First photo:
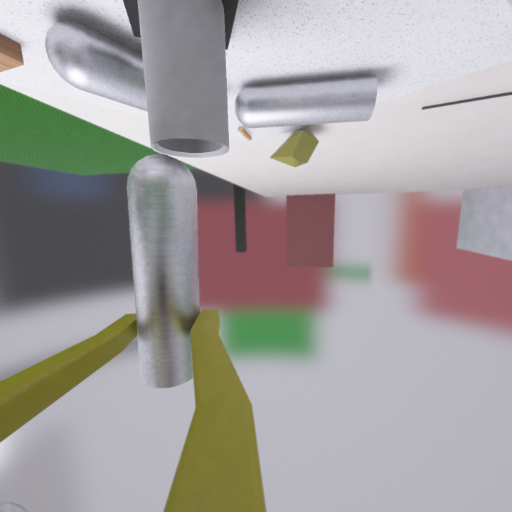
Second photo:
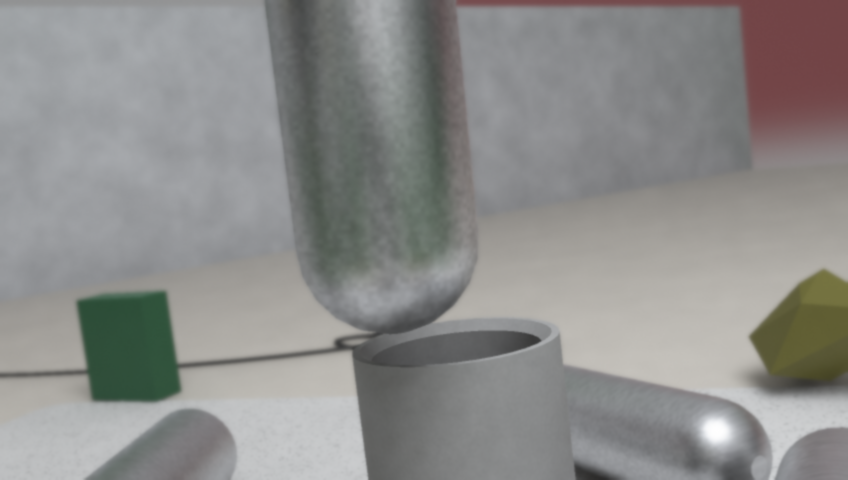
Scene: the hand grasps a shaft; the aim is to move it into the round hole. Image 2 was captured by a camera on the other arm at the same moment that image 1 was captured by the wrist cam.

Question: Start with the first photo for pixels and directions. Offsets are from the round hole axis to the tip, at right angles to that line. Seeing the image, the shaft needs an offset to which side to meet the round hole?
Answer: The right

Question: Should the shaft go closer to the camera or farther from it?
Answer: Farther

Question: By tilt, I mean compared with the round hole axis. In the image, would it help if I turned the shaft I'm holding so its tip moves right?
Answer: No

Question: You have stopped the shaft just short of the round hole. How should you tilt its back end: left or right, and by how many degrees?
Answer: Right, 2°
